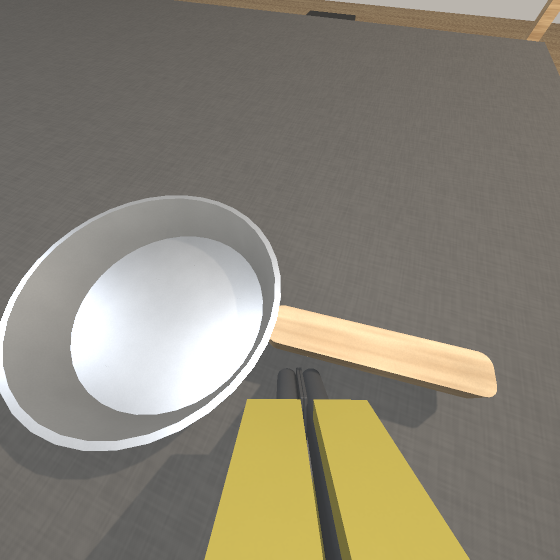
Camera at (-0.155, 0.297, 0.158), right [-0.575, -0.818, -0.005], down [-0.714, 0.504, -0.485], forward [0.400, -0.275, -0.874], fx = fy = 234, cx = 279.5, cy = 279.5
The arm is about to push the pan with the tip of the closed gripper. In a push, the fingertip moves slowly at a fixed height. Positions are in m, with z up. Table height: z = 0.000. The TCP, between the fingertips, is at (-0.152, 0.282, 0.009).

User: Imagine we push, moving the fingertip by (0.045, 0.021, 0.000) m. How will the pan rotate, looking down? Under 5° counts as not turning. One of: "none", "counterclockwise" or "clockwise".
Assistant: none

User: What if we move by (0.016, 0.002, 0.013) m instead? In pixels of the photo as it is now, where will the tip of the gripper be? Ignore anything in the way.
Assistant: (278, 360)

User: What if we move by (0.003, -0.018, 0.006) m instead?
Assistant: (320, 360)
